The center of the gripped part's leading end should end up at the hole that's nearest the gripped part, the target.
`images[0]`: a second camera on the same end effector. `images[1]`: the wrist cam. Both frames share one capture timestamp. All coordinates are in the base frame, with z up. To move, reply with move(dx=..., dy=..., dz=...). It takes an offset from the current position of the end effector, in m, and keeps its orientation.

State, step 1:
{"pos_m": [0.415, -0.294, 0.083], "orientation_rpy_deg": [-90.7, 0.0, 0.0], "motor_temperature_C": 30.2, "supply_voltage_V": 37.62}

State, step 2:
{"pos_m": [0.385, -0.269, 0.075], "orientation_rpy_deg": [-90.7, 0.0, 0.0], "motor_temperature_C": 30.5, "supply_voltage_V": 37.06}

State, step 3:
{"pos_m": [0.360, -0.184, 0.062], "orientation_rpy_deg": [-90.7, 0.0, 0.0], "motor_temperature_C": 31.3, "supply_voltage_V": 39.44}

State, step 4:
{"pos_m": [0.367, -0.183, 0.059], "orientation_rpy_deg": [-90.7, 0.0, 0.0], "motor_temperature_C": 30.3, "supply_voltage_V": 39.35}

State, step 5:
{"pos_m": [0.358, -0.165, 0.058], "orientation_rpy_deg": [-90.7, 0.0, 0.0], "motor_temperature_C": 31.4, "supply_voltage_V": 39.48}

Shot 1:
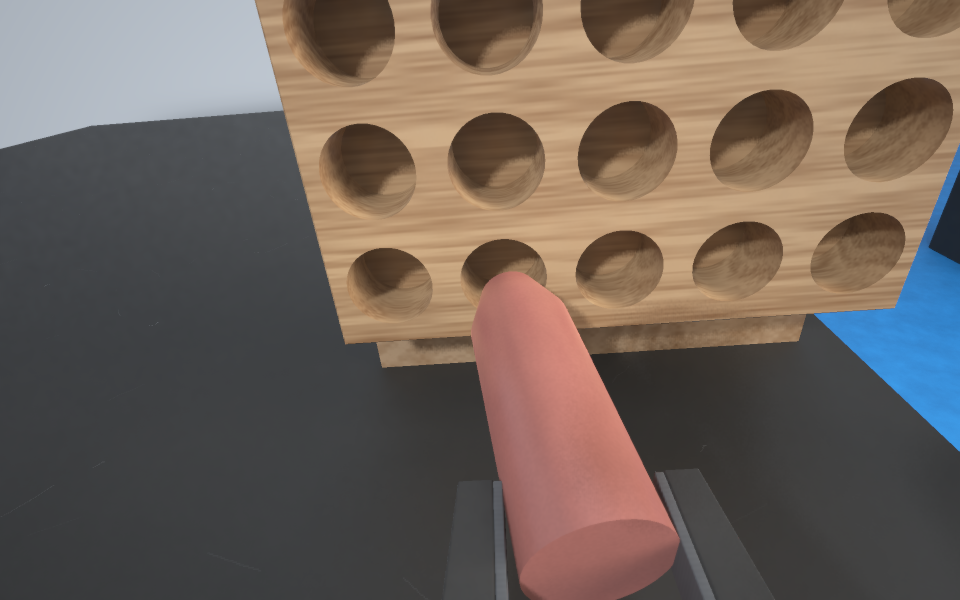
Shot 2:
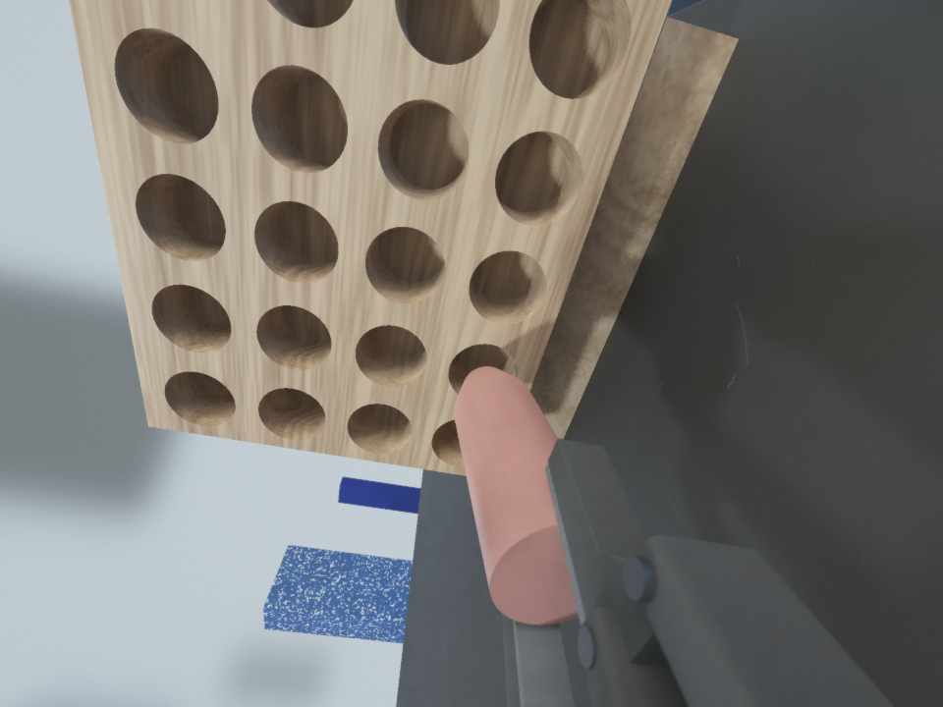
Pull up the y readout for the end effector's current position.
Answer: -0.165
